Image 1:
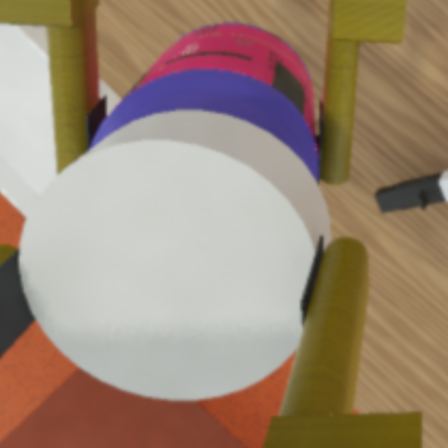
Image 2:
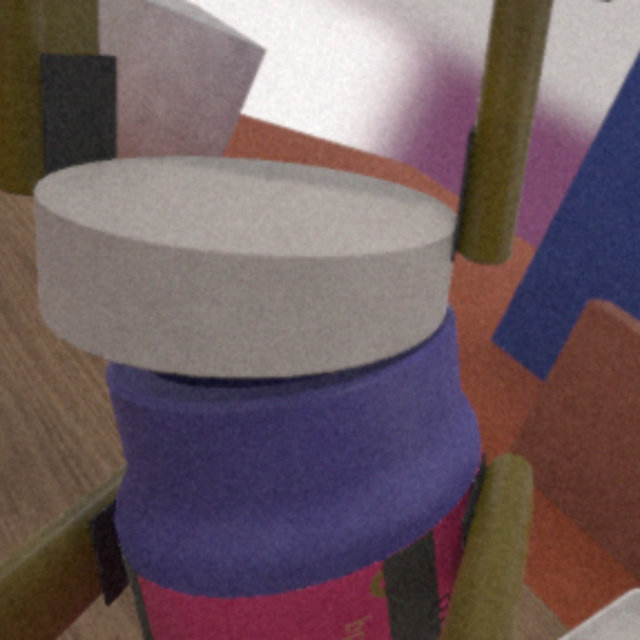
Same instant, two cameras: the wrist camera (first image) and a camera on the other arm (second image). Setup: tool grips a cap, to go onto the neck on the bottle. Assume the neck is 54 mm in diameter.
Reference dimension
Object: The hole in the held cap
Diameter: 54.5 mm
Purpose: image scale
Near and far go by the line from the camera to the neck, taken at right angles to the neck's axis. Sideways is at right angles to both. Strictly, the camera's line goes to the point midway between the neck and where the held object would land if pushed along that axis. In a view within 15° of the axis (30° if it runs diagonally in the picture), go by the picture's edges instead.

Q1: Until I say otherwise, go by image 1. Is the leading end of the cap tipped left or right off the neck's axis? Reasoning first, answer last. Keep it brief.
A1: Leading end at (201, 232)
10 mm back along its center line: (184, 258)
If it were straight, that would be at (193, 257)
The difference has a component of 9.0 px left
At about 5.02 px/mm, that's 9.0 / 5.02 = 1.8 mm
Its tail end leans asin(1.8 / 10) = 10° that way, so its leading end points right
=> Right
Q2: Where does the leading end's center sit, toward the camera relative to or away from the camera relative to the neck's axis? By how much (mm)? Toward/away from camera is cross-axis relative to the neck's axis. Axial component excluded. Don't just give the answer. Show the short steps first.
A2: Image 1: leading end at (201, 232), neck at (191, 223)
Image 2: leading end at (269, 293), neck at (297, 325)
Let g be the gap along the axis, d the offset away from image 1's camera, and s the offset to the right in image 1
s ≈ 2.6 mm
In image 1 it looks 1.3 mm out along the axis: 0.51 g + 0.86 d - 0.01 s = 1.3
In image 2 it looks 6.0 mm out along the axis: 0.93 g + 0.27 d + 0.24 s = 6.0
Solving: g = 6.4 mm, d = -2.3 mm
=> Toward, 2.3 mm
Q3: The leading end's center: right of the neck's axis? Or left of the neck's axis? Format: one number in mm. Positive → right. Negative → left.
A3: 2.6
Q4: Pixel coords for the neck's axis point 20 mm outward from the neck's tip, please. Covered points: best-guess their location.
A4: (174, 274)
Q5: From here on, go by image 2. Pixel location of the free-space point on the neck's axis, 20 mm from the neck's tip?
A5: (281, 212)
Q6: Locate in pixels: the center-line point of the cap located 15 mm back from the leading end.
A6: (275, 207)
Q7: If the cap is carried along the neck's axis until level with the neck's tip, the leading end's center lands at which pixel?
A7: (275, 328)
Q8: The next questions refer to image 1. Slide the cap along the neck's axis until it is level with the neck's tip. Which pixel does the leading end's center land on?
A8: (205, 217)
